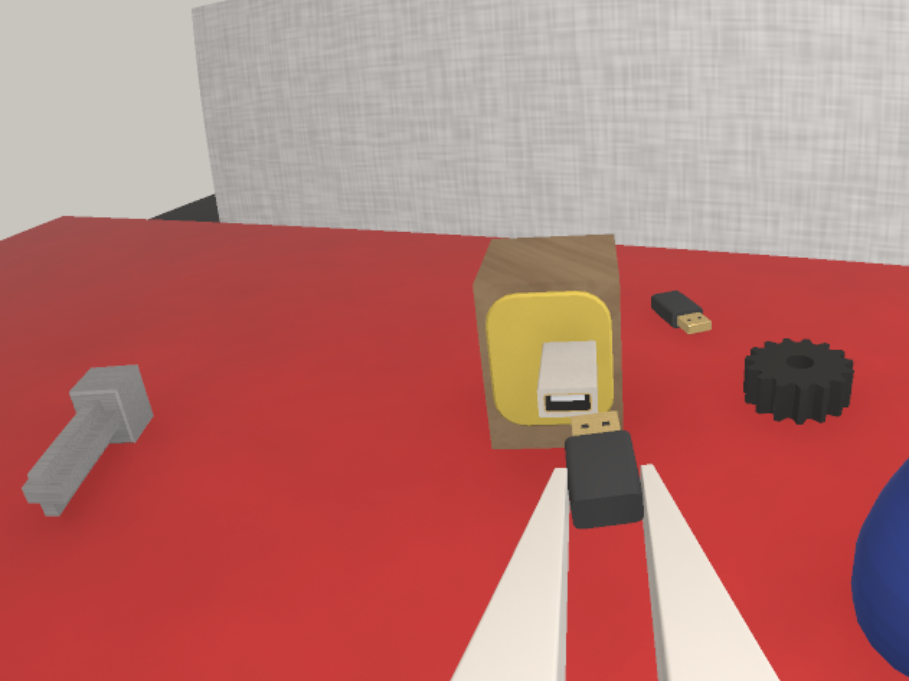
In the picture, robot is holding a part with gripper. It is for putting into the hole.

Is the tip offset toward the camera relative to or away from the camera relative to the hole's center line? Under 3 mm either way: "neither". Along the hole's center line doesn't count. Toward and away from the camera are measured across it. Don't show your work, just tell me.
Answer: toward
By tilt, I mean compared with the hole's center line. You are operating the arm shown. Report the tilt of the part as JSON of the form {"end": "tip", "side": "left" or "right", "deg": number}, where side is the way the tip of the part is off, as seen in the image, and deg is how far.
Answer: {"end": "tip", "side": "left", "deg": 4}
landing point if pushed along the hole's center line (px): (593, 387)
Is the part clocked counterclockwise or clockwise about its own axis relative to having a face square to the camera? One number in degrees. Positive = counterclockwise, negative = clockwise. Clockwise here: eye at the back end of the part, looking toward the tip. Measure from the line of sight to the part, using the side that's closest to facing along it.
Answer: -1
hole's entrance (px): (567, 402)
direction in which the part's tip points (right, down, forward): [-0.07, -0.37, 0.93]
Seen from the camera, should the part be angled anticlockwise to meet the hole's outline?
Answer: No
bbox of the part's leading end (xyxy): [570, 410, 618, 430]
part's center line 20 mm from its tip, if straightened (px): (595, 464)
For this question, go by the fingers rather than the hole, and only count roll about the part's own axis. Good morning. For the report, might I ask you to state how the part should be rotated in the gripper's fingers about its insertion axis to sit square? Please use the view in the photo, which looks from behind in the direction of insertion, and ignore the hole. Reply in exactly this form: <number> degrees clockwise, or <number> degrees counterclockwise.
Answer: 4 degrees clockwise
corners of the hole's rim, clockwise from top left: (544, 395), (589, 394), (590, 409), (546, 411)
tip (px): (594, 420)
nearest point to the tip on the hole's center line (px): (566, 436)
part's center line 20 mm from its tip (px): (601, 465)
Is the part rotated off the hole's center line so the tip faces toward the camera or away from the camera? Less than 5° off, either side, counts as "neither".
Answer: neither
